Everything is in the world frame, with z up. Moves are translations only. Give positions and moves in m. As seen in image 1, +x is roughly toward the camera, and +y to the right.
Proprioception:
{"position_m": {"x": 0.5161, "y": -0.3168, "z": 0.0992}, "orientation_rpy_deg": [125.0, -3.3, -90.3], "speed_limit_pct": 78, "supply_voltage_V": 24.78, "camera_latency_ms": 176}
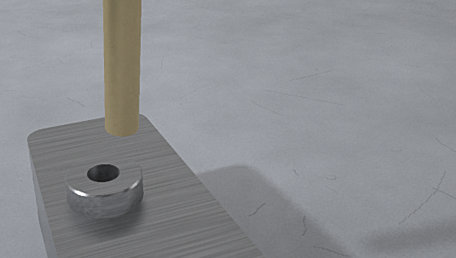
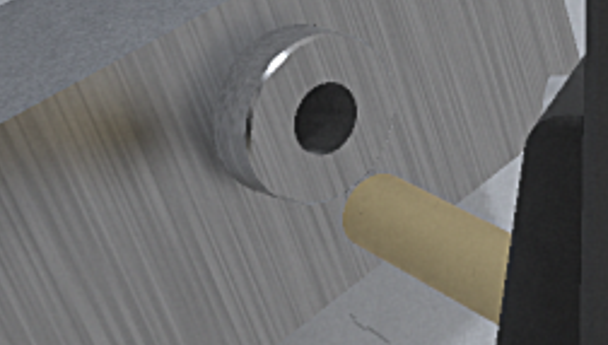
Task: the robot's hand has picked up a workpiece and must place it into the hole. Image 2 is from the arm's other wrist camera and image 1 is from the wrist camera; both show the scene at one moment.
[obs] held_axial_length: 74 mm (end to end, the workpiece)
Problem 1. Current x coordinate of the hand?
0.5161
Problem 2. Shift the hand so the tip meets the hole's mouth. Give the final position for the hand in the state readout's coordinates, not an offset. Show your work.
Now at {"x": 0.5161, "y": -0.3168, "z": 0.0992}
Move by {"x": -0.0053, "y": -0.0052, "z": -0.0146}
x: 0.5161 - 0.0053 = 0.5108
y: -0.3168 - 0.0052 = -0.3220
z: 0.0992 - 0.0146 = 0.0846
So: {"x": 0.5108, "y": -0.3220, "z": 0.0846}
